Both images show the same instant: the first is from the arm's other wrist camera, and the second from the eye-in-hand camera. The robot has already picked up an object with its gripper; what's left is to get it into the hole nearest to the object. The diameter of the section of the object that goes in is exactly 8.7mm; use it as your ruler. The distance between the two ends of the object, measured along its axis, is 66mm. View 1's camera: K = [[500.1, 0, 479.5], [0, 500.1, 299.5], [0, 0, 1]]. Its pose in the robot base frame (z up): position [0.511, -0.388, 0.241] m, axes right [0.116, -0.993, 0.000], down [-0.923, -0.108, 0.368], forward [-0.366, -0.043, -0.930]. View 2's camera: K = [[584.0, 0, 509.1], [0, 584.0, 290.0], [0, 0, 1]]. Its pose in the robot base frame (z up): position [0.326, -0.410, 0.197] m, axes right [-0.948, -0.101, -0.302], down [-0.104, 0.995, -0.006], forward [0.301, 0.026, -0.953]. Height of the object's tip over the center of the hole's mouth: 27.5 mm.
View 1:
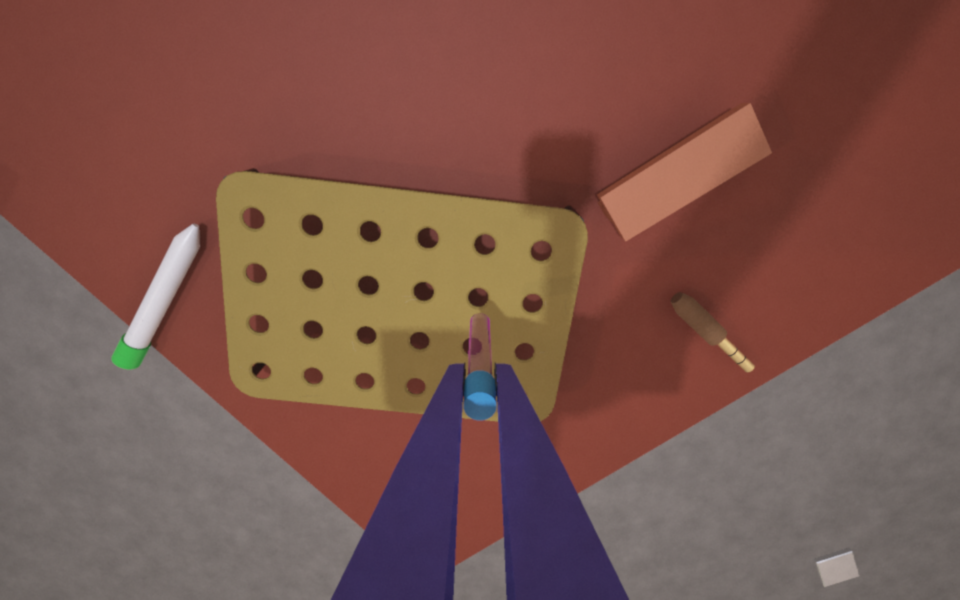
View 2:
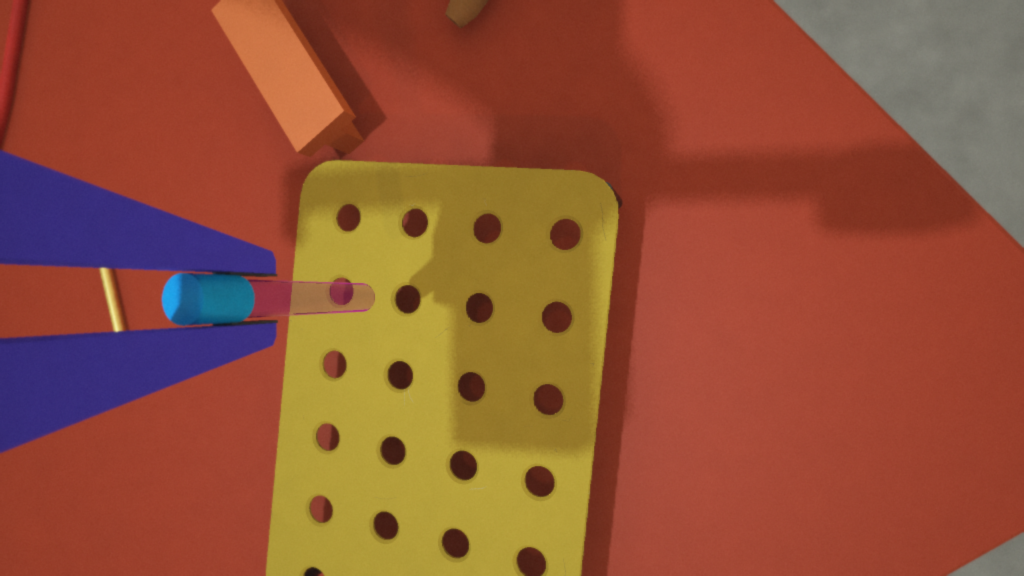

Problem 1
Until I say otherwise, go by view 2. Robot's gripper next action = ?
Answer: Shift the object 1 mm toward the bottom of the picture. Then guide it straight in.
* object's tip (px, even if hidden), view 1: (479, 321)
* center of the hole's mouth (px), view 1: (478, 298)
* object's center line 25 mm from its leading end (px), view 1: (479, 347)
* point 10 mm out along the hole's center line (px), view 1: (478, 305)
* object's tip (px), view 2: (363, 297)
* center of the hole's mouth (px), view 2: (406, 299)
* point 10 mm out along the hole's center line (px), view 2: (392, 299)
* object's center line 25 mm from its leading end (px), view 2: (312, 298)
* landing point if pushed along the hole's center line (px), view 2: (406, 297)
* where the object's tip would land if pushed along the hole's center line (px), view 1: (479, 298)
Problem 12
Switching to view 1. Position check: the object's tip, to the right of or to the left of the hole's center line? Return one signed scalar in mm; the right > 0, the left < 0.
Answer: +1
